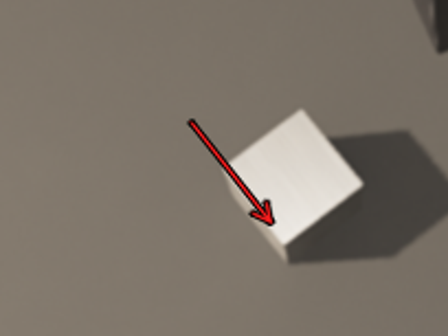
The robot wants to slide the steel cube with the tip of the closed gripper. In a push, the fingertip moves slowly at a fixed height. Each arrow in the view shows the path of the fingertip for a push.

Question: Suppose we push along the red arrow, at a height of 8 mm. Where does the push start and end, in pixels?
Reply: From [191, 122] to [270, 221]

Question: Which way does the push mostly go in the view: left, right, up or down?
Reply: down

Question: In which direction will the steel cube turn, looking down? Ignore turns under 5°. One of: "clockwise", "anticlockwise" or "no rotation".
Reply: anticlockwise
